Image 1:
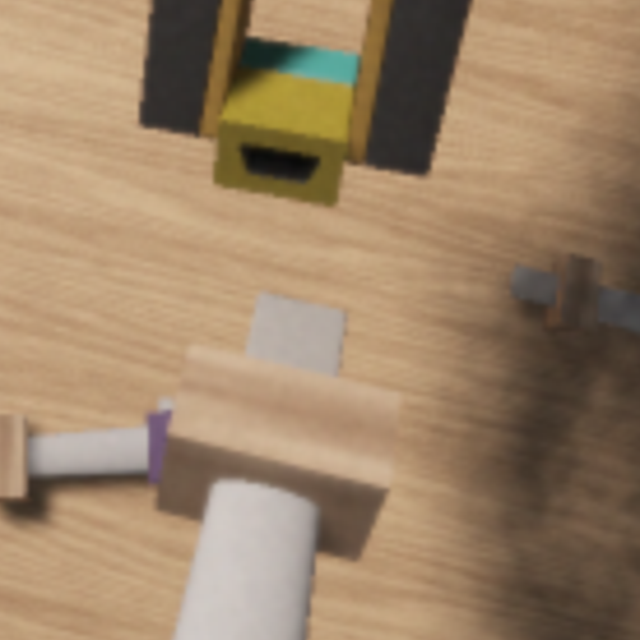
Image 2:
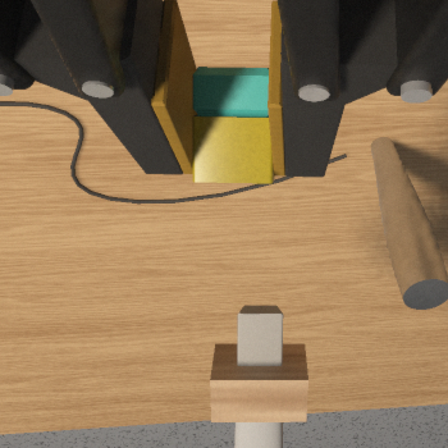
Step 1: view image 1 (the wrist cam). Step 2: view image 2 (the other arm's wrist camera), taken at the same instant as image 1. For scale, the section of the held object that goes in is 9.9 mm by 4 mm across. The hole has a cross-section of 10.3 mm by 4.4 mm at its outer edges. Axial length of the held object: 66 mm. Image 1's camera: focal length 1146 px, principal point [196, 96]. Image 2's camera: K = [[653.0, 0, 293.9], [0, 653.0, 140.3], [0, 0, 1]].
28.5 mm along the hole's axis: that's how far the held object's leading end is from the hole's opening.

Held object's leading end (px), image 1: [300, 312]
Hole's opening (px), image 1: [278, 164]
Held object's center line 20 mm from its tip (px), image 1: [271, 471]
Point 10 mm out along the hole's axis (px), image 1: [268, 211]
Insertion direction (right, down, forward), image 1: [0.19, -0.53, 0.82]
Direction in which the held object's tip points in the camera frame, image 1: [0.21, -0.63, 0.74]
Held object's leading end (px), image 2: [260, 309]
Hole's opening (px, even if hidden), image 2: [235, 178]
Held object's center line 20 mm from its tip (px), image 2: [259, 389]
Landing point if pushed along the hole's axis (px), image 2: [262, 180]
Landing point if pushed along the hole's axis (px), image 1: [325, 161]
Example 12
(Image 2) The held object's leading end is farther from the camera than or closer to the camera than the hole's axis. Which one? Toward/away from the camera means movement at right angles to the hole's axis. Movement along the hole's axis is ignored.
Closer
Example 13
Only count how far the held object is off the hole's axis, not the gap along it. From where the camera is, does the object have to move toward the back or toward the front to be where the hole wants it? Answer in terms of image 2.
back
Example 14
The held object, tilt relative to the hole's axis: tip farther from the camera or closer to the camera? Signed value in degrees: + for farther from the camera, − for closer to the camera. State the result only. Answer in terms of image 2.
-7
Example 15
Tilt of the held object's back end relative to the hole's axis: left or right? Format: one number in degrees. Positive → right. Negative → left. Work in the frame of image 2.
0
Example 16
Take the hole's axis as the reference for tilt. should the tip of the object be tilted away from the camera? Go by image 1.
yes
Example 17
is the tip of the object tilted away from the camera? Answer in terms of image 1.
no
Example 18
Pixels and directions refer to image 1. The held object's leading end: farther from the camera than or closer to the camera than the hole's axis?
Closer
